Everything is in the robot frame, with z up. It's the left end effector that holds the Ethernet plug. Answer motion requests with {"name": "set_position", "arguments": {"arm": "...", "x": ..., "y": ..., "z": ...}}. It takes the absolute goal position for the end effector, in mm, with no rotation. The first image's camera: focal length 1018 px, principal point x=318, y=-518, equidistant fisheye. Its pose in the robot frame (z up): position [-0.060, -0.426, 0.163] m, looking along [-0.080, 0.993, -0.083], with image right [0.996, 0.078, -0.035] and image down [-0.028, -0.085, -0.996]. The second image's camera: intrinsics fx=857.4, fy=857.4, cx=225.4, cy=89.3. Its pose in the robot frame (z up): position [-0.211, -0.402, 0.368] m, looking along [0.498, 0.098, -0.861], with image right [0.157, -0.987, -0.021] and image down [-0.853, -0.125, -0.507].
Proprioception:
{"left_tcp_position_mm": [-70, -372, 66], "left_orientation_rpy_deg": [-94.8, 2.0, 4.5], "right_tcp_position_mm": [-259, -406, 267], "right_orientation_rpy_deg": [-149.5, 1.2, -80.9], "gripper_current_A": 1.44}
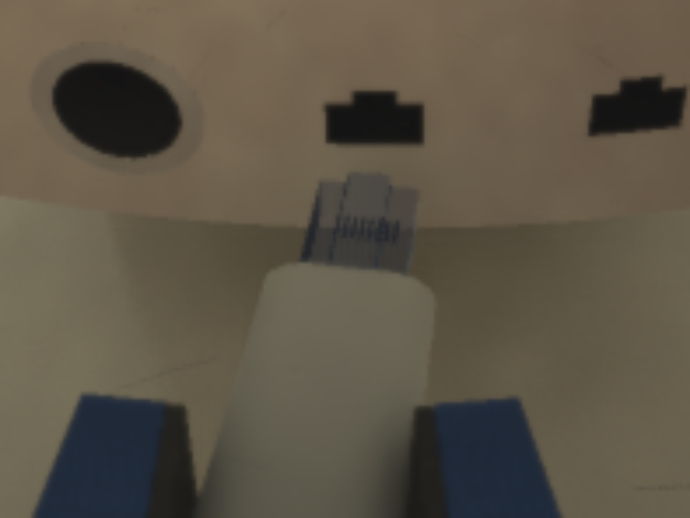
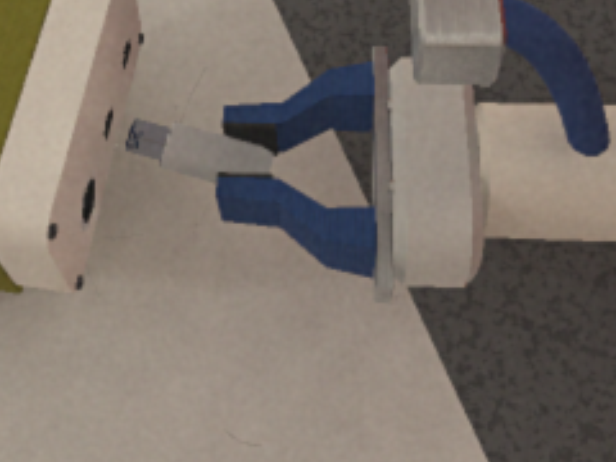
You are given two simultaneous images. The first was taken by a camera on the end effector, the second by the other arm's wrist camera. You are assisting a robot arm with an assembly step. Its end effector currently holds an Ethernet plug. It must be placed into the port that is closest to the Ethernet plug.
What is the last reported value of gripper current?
1.44 A
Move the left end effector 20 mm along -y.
{"name": "set_position", "arguments": {"arm": "left", "x": -70, "y": -392, "z": 66}}
